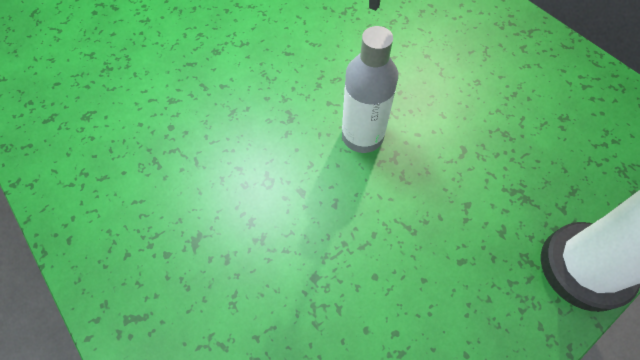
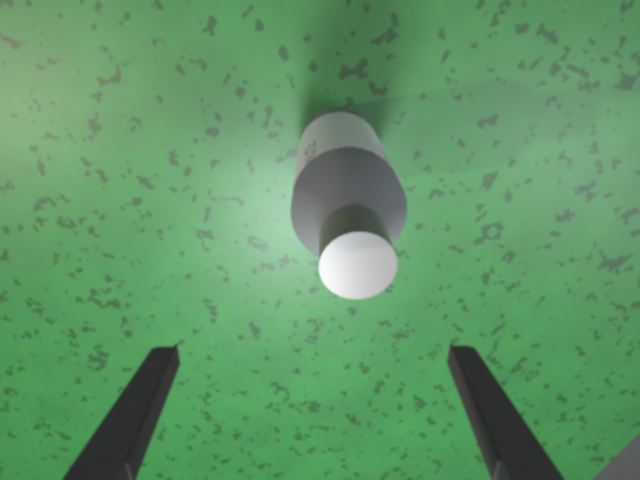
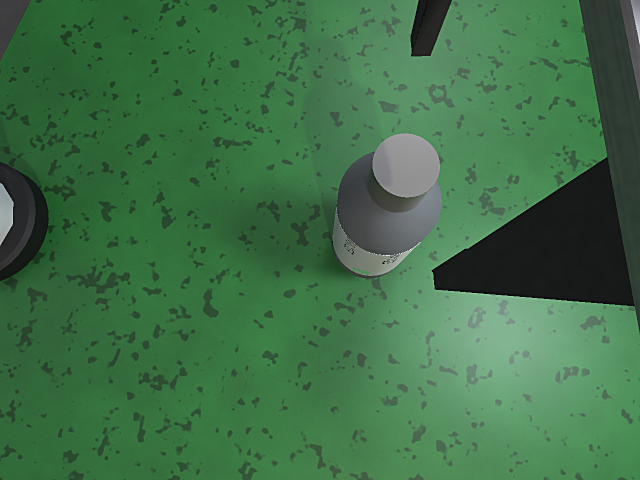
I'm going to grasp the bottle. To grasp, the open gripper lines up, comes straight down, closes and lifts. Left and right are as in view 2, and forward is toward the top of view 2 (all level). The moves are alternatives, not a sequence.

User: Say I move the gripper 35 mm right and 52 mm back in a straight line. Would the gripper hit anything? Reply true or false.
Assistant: false

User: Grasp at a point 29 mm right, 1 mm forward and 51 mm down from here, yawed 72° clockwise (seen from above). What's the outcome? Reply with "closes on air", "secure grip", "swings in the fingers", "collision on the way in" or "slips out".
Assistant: slips out

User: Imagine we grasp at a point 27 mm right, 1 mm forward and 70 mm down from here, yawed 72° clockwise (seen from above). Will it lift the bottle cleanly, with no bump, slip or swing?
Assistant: No
